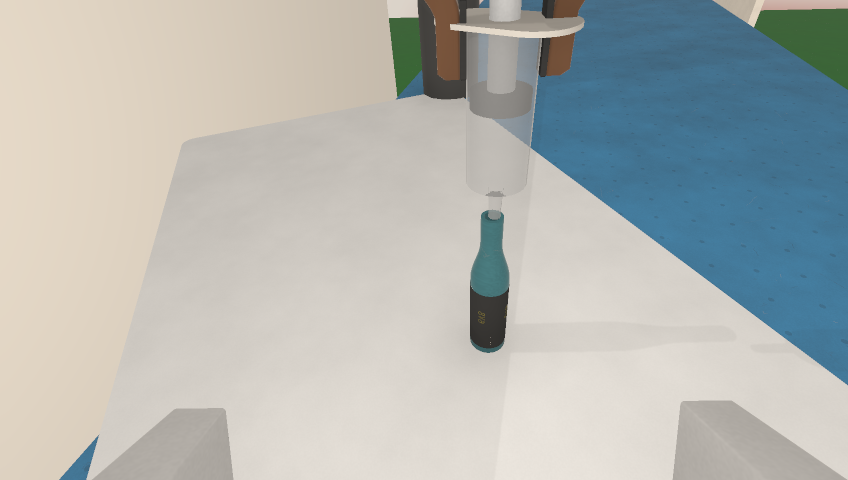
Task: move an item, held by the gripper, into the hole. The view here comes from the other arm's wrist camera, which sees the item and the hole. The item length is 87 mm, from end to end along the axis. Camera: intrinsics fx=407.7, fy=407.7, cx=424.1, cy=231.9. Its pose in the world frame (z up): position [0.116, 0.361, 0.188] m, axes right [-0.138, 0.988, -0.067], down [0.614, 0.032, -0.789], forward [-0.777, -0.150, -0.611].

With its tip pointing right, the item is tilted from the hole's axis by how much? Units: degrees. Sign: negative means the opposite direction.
-0.3

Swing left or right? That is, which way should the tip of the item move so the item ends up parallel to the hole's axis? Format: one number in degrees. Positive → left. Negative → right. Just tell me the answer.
-0.3

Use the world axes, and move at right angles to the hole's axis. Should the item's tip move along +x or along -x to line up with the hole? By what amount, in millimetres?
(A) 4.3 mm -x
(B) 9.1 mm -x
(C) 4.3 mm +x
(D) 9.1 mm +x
B

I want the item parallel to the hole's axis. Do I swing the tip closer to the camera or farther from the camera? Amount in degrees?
0.1 deg closer

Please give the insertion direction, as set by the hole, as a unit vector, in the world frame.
[0.00, 0.00, -1.00]

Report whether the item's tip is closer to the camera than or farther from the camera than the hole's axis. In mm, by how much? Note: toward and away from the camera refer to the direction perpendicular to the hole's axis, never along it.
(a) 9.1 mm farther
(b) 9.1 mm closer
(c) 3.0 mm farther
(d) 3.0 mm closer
b

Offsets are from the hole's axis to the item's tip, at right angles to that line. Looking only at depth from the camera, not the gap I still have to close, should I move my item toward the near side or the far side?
Toward the far side.

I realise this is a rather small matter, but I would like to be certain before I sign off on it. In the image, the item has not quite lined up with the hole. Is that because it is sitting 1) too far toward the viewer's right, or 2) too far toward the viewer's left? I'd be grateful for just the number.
1

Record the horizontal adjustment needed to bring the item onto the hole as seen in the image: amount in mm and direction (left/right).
0.8 mm left

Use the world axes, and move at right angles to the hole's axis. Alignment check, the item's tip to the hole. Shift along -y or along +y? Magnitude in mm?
0.6 mm -y

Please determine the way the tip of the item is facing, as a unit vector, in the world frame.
[0.00, 0.00, -1.00]

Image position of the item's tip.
(494, 216)

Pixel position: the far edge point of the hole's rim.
(492, 211)

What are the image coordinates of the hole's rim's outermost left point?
(484, 216)

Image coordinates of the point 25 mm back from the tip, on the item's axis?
(497, 161)

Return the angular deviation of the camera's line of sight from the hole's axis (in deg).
54.4

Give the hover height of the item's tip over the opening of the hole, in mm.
6.6

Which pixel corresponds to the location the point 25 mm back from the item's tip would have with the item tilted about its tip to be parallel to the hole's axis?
(496, 161)

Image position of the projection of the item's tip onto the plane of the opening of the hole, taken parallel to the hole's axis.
(493, 229)

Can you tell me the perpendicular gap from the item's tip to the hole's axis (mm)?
9.1
